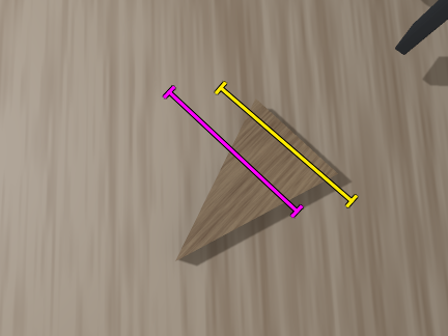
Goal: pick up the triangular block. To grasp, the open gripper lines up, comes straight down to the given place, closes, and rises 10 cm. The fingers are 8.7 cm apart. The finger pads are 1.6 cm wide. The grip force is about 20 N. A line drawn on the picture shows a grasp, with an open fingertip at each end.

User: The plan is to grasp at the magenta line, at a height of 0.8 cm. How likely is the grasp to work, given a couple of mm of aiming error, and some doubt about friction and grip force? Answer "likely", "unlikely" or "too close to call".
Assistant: likely
